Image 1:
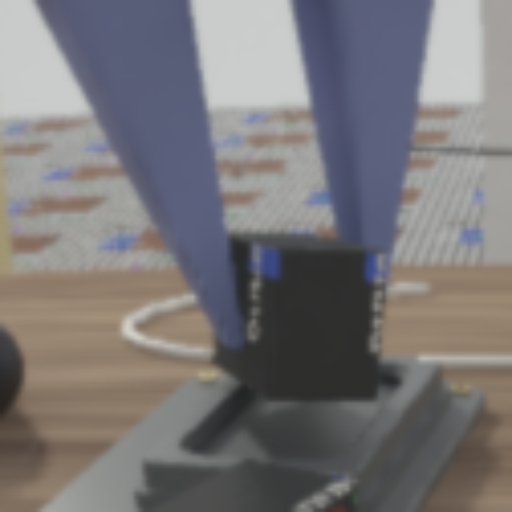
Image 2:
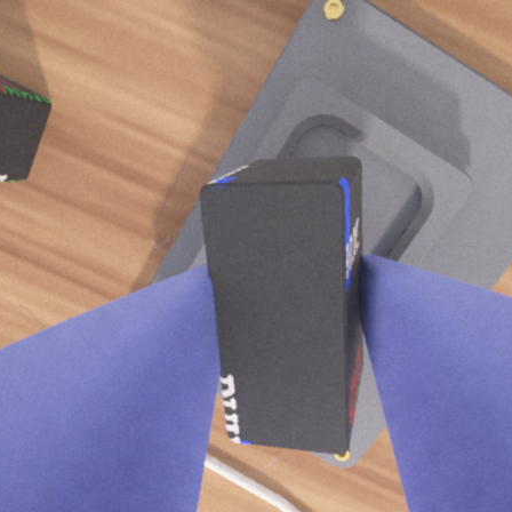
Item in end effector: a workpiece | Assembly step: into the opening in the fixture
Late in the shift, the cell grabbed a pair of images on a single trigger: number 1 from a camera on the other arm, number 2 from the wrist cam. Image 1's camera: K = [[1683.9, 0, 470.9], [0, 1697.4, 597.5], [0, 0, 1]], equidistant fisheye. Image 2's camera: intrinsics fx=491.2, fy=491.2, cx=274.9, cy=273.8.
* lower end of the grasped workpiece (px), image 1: (290, 382)
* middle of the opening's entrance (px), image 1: (300, 405)
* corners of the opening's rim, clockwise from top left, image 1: (180, 450), (274, 359), (408, 365), (332, 459)
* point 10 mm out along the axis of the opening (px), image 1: (298, 356)
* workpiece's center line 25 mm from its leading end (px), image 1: (297, 253)
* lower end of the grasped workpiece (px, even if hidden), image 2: (310, 270)
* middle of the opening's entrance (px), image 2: (303, 261)
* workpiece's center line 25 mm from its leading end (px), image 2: (281, 322)
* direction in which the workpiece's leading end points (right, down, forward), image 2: [0.25, -0.34, 0.91]
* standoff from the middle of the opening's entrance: 4.7 mm
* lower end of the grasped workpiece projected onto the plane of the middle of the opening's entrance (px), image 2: (311, 266)
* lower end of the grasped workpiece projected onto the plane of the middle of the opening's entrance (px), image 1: (291, 404)
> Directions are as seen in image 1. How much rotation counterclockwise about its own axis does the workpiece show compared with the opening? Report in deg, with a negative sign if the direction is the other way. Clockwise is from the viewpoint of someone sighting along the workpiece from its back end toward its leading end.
34
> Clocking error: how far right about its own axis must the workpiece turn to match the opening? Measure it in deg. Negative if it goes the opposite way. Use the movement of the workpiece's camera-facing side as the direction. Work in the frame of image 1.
-34
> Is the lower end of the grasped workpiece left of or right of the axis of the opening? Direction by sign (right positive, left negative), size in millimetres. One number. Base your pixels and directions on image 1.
-1.8
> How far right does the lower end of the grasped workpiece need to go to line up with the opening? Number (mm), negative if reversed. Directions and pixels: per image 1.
1.8
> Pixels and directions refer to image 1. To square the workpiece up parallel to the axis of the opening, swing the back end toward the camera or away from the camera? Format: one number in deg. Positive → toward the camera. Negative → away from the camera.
10
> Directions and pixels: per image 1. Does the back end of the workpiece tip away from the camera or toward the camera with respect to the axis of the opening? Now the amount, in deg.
away, 10°
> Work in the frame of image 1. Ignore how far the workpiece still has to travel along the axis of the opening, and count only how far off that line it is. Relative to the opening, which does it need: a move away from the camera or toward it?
toward
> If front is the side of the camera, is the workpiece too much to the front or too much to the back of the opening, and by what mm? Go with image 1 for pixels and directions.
Too much to the back, 0.7 mm.
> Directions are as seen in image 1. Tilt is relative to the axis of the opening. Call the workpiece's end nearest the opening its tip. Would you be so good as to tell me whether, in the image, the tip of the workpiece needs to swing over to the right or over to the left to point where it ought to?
It needs to swing 6° over to the right.
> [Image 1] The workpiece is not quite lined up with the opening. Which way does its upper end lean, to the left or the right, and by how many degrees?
To the right, 6°
